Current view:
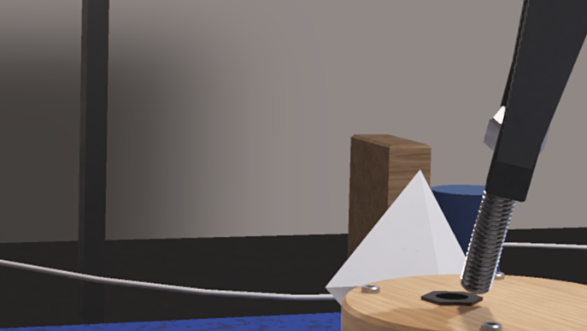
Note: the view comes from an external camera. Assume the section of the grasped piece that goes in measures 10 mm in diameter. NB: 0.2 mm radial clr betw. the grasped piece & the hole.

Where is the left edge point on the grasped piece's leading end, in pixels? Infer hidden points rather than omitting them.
(459, 282)
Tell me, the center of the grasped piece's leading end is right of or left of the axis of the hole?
right
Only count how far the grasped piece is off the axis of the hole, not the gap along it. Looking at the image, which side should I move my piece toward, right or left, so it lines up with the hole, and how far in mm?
Left, 7 mm
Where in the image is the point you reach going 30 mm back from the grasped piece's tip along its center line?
(496, 207)
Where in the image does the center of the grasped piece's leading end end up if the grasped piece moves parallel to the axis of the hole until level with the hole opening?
(474, 301)
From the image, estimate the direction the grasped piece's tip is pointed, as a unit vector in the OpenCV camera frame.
[-0.17, 0.83, 0.52]
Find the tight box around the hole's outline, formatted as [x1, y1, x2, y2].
[435, 293, 468, 299]
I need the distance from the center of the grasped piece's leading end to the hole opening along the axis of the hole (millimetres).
5 mm
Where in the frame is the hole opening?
(452, 296)
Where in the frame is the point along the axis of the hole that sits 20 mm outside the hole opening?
(454, 232)
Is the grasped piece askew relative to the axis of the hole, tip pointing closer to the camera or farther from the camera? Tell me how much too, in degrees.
farther, 28°
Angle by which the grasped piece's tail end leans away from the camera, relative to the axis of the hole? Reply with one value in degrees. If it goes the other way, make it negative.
-28
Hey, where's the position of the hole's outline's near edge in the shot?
(451, 299)
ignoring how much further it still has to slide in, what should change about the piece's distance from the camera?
make it farther
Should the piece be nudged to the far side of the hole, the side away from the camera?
Yes
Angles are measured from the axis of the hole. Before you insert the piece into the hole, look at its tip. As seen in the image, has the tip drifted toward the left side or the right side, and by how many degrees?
The left side, 10 degrees
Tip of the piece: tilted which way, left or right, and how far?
10° to the left
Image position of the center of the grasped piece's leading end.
(475, 285)
